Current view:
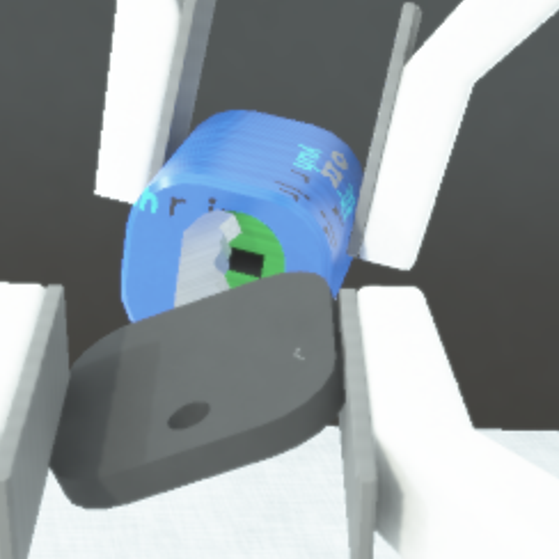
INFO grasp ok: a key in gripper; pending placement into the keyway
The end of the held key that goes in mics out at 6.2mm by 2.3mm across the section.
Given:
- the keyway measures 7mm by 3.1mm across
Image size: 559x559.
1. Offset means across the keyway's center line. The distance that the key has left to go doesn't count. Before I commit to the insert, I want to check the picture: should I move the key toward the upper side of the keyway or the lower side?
Move it toward the lower side in the picture.
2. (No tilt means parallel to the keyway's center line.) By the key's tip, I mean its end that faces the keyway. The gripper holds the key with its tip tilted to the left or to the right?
The tip is tilted to the left.
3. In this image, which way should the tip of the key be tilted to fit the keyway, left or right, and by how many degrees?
Right, 13 degrees
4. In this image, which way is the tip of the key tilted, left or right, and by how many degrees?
Left, 13 degrees
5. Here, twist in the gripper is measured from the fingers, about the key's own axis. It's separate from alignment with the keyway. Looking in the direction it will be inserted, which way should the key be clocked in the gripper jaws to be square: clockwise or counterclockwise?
Clockwise
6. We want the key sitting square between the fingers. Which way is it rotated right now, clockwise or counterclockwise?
Right now it's rotated counterclockwise, by 22°.
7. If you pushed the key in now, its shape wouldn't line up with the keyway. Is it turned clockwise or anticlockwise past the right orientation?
It's turned anticlockwise past it.
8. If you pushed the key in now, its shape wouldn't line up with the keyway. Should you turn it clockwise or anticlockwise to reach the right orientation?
Turn it clockwise.
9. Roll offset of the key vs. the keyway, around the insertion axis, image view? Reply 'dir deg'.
ccw 30
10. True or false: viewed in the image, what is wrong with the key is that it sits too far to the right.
False
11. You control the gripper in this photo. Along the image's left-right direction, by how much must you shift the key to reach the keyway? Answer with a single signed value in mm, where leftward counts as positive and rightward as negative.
-2.1 mm
